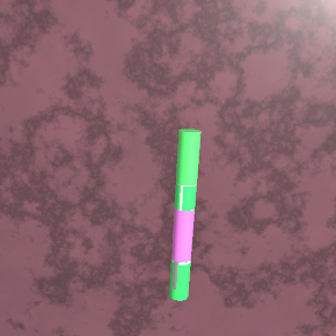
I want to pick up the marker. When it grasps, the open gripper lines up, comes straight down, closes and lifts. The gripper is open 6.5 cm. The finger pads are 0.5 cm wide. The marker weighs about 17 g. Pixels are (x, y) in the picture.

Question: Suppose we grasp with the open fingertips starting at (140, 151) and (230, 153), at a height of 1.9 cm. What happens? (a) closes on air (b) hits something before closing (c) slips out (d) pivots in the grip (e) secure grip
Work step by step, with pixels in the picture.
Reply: Way in: clear.
Between the pads: nothing. They close 0.3 cm short of it.
Answer: a
